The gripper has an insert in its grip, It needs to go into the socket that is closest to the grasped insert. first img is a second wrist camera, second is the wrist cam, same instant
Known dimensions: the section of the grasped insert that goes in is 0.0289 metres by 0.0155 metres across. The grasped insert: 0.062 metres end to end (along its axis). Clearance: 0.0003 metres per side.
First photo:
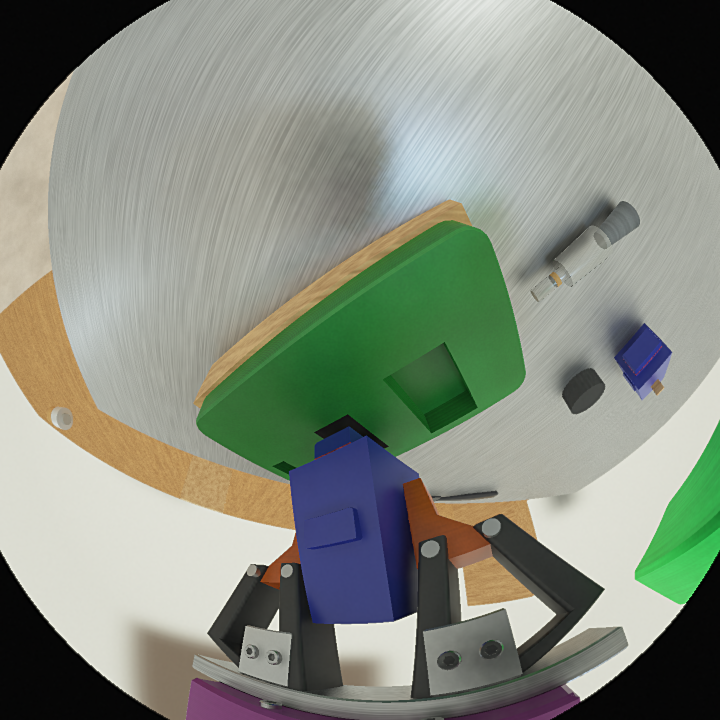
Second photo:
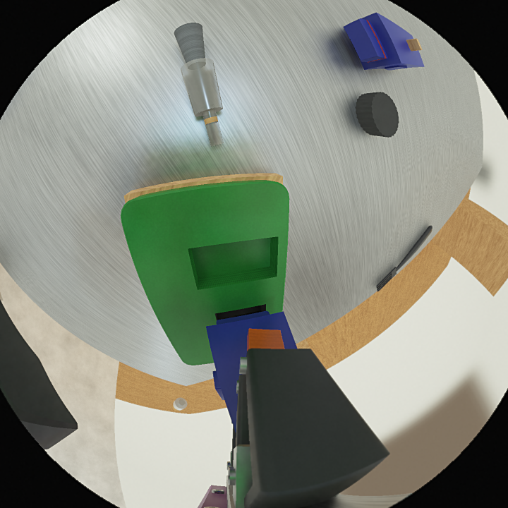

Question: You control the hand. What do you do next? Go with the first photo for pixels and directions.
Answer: It's lined up and straight, so slide it straight in.
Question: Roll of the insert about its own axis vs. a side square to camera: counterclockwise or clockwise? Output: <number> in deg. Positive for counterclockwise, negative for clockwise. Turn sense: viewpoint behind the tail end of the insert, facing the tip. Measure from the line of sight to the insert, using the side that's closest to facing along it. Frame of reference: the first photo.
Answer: 32
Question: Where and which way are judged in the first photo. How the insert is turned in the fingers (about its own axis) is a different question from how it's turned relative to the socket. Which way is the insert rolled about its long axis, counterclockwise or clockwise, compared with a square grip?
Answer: counterclockwise
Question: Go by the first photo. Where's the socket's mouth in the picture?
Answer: (353, 440)
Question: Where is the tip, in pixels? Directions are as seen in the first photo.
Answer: (354, 450)
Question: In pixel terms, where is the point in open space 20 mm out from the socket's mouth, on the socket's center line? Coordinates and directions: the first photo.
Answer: (359, 485)
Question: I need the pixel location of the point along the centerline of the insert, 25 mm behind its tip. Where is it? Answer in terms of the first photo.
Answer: (363, 510)
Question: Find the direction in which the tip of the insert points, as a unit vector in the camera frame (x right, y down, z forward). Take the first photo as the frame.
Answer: [-0.12, -0.60, 0.79]
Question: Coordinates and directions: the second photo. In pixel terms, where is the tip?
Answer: (243, 324)
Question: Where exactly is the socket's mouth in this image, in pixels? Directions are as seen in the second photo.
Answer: (241, 318)
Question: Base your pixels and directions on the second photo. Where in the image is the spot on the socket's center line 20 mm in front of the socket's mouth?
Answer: (249, 345)
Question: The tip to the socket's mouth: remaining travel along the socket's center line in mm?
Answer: 4.7 mm
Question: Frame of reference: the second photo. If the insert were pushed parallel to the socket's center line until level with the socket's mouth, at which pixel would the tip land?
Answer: (241, 318)
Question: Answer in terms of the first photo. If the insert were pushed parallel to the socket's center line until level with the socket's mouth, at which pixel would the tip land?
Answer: (353, 440)
